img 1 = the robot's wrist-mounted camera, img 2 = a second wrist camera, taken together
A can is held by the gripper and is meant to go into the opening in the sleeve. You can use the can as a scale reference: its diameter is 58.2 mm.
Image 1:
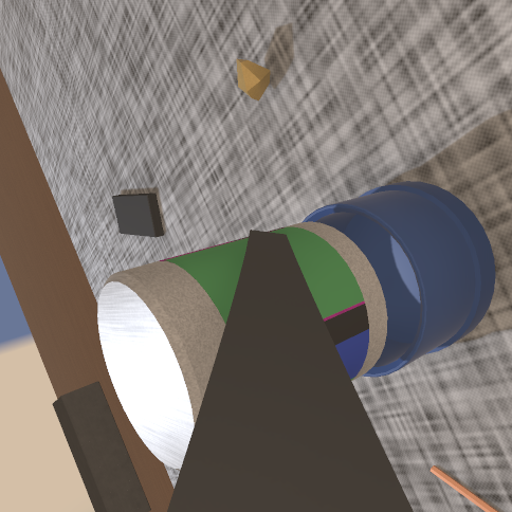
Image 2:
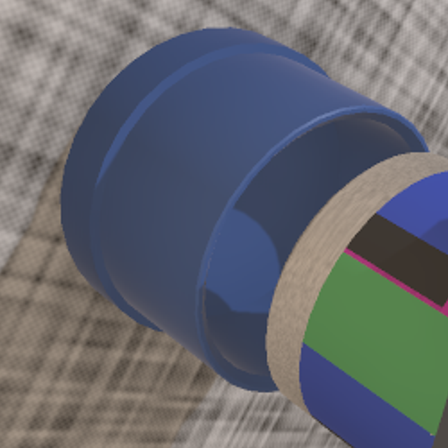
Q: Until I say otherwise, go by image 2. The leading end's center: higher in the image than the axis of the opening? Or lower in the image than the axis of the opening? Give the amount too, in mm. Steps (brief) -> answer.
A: Leading end at (373, 281), opening at (331, 257)
Gap along the axis ≈ 11.6 mm
Pushed straight in, it lands at (334, 256)
Its miss has a component of 2.1 px up in the image
Scale that way ≈ 4.74 px/mm
Offset = 2.1 / 4.74 = 0.4 mm
Final answer: Higher, 0.4 mm

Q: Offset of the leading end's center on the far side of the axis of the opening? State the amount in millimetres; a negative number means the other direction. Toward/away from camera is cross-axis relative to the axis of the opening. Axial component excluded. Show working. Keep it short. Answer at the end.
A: Image 2: leading end at (373, 281), opening at (331, 257)
Image 1: leading end at (323, 301), opening at (346, 293)
Let g be the gap along the axis, d the offset away from image 2's camera, and s the offset downward in image 2
s ≈ -0.5 mm
In image 2 it looks 9.6 mm out along the axis: 0.8 g + 0.6 d = 9.6
In image 1 it looks -0.6 mm across the axis (down is positive): -0.99 d + 0.1 s = -0.6
Solving: g = 11.6 mm, d = 0.6 mm
Final answer: 0.6

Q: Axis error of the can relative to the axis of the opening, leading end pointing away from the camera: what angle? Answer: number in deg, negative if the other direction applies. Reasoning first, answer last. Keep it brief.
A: If it were straight, the can would be seen about 57° from end-on
It's seen about 57° from end-on
Its rear end leans 57 - 57 = 0°
Final answer: 0
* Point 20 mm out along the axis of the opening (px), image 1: (307, 309)
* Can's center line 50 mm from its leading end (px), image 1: (208, 348)
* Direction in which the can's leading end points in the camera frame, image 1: [0.78, -0.29, 0.56]
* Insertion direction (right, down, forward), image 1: [0.78, -0.29, 0.56]
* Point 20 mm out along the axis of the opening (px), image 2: (400, 301)
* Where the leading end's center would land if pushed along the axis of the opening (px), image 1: (344, 292)
